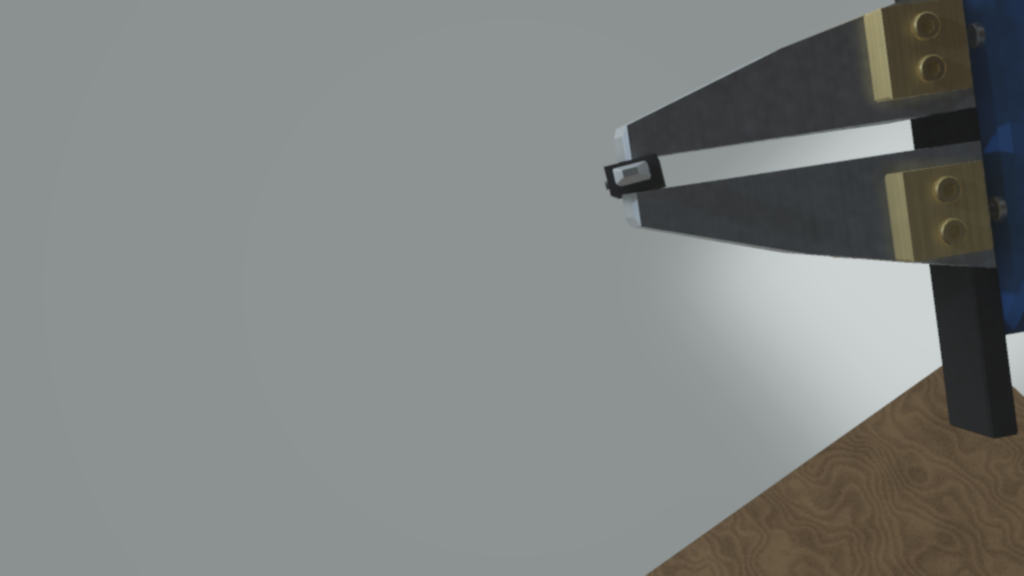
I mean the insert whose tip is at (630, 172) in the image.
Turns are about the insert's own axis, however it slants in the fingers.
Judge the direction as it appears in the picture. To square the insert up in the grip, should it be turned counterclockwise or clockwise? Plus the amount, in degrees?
5.7° clockwise
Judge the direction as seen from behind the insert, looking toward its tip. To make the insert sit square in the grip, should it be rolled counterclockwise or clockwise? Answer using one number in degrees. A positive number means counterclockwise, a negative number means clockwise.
5.7
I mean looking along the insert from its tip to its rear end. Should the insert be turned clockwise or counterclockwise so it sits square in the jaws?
Clockwise
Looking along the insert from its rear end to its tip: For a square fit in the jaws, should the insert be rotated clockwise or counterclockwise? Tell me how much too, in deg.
5.7° counterclockwise
